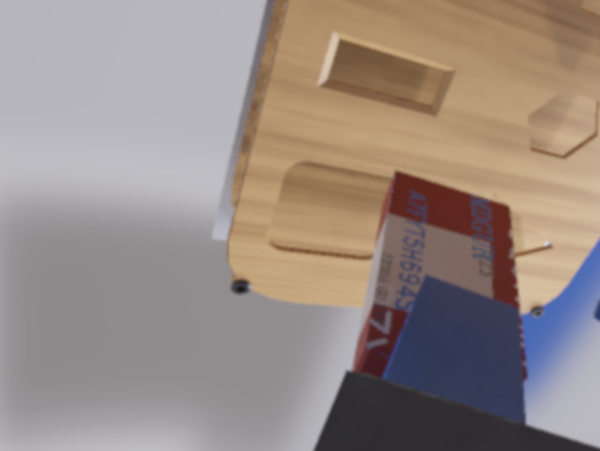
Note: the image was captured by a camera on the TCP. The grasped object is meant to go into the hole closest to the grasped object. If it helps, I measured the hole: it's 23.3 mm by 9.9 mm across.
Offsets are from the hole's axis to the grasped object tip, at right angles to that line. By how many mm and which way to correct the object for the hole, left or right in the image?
4.9 mm left
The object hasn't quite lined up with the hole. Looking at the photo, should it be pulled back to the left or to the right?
It should be pulled back to the left.
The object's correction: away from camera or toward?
Toward the camera.
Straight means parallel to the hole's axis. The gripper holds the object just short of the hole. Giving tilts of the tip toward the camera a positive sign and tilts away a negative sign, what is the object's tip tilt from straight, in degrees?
-8.2°
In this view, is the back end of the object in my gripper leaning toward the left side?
Yes
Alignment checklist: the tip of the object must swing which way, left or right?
left
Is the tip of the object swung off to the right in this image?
Yes.
